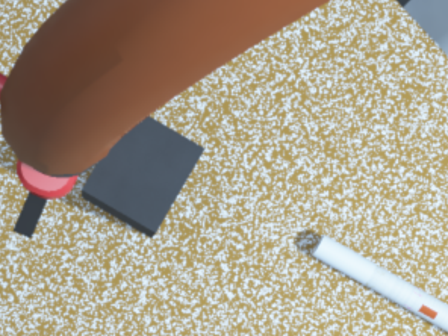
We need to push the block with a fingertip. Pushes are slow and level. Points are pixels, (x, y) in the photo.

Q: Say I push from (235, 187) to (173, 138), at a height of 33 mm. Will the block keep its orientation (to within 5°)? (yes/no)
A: no
